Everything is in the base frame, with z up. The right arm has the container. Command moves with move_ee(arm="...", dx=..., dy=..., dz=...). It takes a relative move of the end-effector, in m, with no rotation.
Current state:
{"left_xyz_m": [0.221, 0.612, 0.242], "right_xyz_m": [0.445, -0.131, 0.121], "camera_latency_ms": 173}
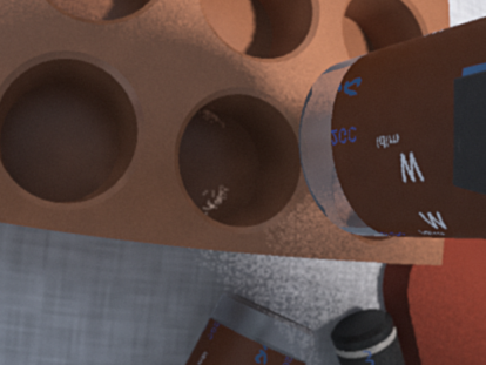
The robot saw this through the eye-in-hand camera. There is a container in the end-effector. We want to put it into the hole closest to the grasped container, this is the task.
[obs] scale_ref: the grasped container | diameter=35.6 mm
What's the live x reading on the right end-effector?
0.445 m

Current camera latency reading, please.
173 ms
